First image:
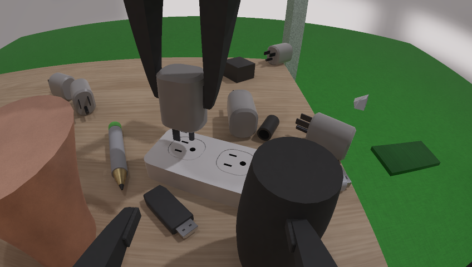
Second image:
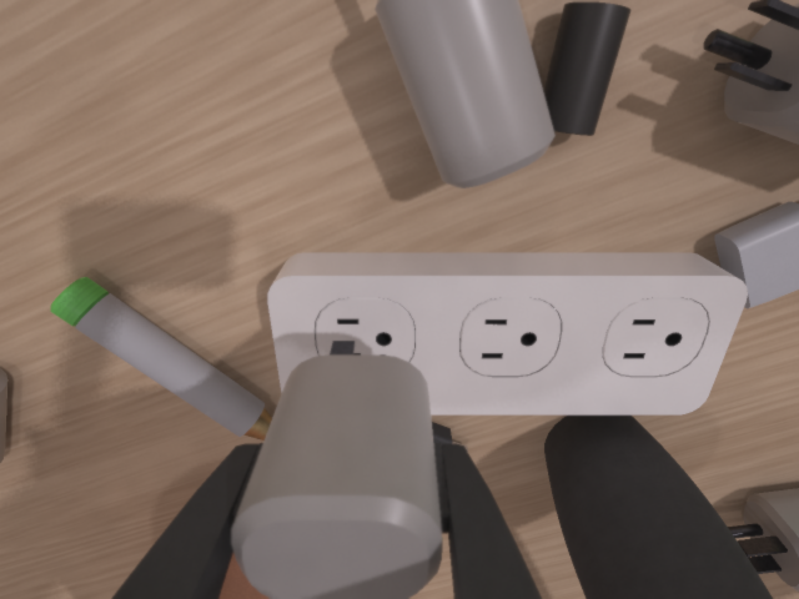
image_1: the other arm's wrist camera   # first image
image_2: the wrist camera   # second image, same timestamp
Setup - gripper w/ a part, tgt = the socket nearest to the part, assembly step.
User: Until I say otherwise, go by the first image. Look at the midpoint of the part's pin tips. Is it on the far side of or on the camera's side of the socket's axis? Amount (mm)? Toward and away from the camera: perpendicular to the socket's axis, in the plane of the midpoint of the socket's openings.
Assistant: camera's side, 0.2 mm

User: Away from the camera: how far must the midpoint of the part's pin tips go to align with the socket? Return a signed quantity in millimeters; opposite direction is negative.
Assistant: 0.2
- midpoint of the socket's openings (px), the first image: (186, 147)
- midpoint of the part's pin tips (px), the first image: (185, 137)
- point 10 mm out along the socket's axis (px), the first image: (185, 138)
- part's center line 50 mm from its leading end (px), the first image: (182, 84)
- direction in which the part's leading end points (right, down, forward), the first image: [-0.06, 0.80, 0.60]
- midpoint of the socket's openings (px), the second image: (365, 339)
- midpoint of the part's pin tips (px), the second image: (362, 360)
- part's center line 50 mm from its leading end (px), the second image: (343, 507)
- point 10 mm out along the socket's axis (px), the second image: (363, 357)
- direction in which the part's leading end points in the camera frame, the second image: [0.00, -0.45, 0.89]
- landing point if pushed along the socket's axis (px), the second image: (365, 339)
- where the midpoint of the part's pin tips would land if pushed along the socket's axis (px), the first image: (186, 147)

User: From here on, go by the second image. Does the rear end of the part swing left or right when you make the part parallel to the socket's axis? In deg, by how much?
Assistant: 0.0°

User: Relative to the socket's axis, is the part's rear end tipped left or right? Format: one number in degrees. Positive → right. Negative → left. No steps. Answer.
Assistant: 0.0
